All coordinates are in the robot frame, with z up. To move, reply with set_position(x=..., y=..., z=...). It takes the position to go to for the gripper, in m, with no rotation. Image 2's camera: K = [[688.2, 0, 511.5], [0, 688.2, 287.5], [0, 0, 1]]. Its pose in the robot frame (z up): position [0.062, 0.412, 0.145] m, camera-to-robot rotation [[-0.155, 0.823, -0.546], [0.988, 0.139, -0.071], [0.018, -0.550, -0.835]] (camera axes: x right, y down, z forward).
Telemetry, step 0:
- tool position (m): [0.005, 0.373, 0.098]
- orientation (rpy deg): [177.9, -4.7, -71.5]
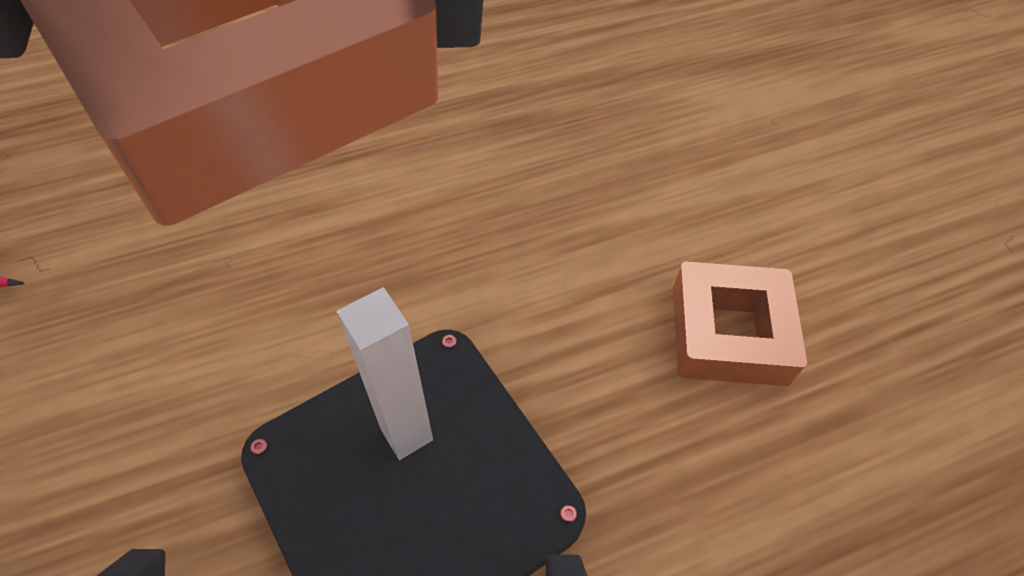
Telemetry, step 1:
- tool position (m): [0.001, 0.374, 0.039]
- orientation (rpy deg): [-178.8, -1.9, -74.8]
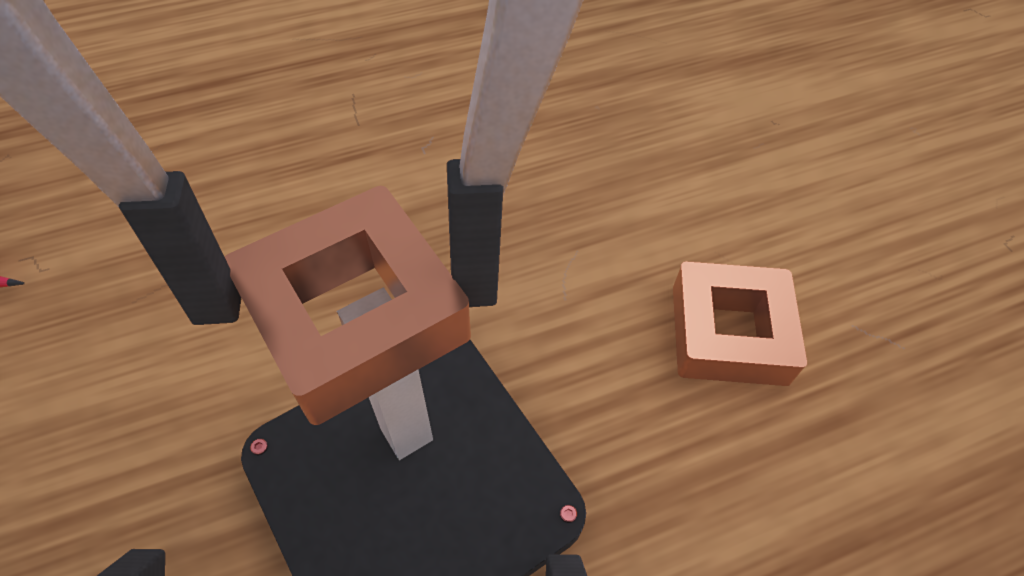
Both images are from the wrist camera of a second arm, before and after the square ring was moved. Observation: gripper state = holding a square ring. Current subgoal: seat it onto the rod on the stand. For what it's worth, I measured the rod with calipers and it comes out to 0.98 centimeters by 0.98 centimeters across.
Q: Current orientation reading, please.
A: [-178.8, -1.9, -74.8]
